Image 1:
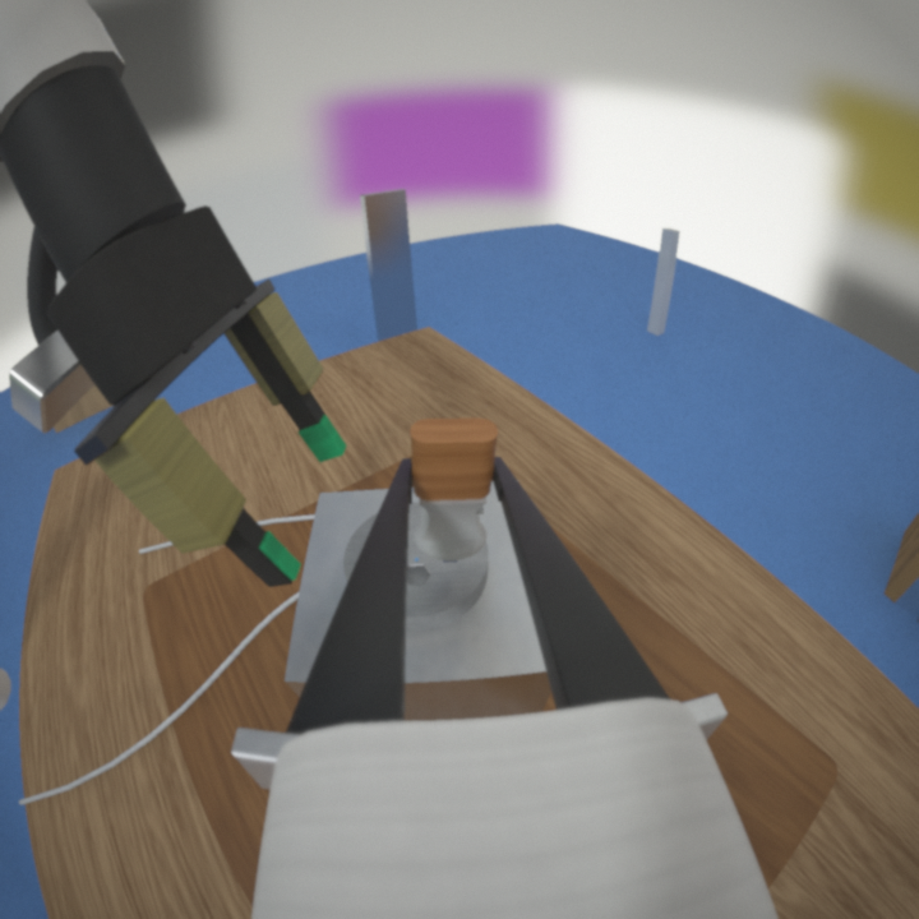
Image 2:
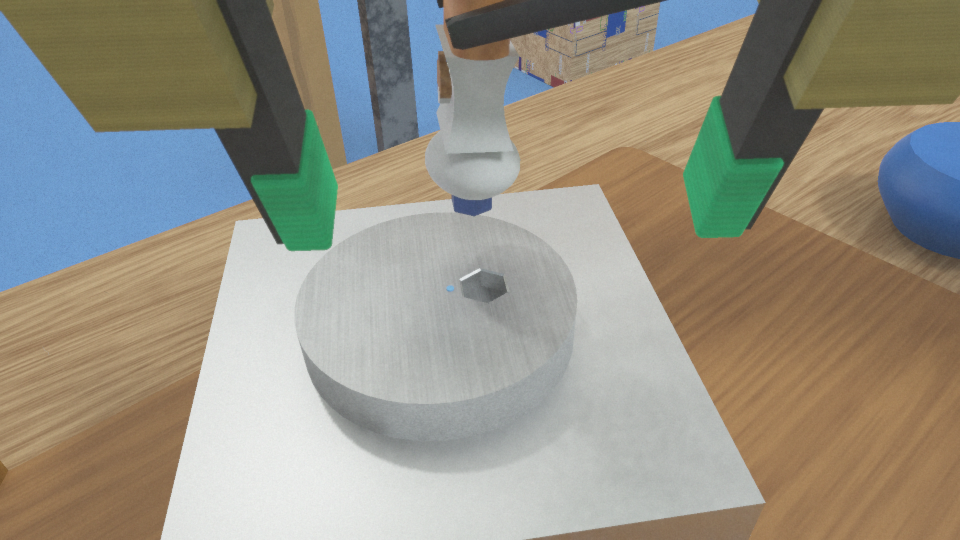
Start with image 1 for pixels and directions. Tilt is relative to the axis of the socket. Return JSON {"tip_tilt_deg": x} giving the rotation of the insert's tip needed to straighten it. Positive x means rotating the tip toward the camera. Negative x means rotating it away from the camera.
{"tip_tilt_deg": 4}
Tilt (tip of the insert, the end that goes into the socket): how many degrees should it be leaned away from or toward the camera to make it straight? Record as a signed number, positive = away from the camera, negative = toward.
-4°
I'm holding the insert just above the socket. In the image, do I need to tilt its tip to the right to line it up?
Yes
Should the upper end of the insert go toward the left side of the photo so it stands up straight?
Yes
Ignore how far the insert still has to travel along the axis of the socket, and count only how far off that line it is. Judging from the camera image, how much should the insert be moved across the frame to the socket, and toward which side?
16.6 mm toward the left
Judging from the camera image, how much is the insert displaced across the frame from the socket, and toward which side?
16.6 mm toward the right
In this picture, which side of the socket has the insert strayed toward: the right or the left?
It has strayed toward the right.
